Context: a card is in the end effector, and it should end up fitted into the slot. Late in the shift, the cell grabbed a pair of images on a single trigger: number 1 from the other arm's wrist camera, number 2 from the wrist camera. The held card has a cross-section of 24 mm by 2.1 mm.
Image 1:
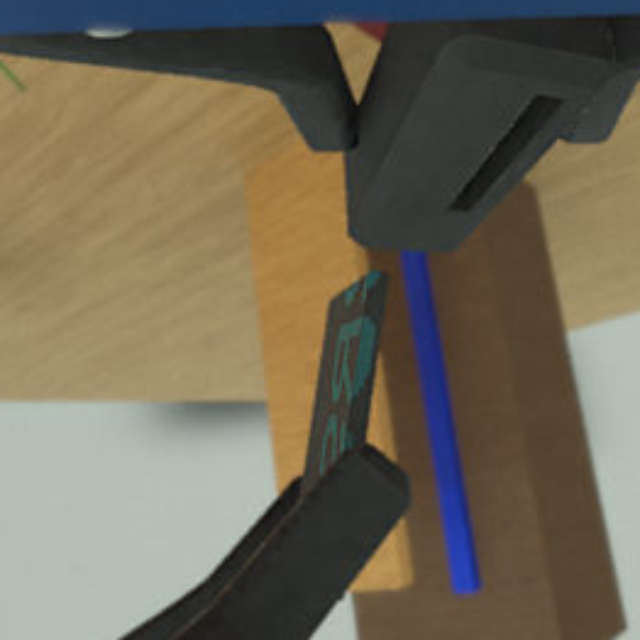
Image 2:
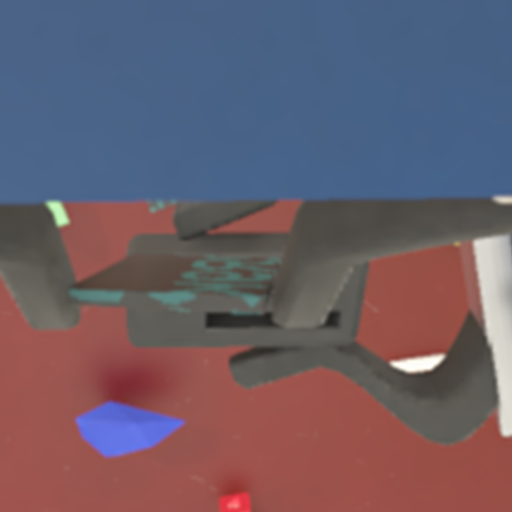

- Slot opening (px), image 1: (498, 165)
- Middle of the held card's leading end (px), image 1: (355, 287)
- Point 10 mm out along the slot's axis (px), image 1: (508, 248)
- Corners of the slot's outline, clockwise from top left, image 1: (537, 97), (567, 102), (470, 214), (447, 212)
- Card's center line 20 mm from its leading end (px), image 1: (330, 459)
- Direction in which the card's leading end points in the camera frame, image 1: [0.12, -0.98, 0.14]
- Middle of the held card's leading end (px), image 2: (204, 262)
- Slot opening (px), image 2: (273, 320)
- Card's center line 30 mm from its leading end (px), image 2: (166, 297)
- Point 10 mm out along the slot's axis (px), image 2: (280, 341)
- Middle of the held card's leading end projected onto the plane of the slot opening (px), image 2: (202, 245)
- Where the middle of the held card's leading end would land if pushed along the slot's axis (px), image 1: (351, 207)

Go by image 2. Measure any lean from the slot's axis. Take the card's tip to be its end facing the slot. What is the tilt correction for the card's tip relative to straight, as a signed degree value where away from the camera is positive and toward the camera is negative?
-12°

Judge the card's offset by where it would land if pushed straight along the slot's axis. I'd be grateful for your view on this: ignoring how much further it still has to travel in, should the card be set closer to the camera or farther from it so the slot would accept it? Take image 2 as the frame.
farther

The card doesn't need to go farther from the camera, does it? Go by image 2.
Yes, it does.

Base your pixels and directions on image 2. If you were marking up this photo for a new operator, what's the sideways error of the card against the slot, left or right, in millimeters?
Left, 9.1 mm

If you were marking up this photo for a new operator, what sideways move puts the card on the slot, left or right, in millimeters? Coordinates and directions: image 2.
Right, 9.1 mm

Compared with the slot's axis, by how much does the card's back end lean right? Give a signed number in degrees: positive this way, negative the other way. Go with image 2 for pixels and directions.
-8

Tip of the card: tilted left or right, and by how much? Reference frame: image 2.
Right by 8°

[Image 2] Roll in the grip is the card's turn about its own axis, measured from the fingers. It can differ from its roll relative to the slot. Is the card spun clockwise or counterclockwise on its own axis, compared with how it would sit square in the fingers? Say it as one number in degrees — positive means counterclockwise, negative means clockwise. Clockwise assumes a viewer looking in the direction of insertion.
-1

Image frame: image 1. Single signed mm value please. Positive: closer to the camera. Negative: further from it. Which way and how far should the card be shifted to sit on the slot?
8.0
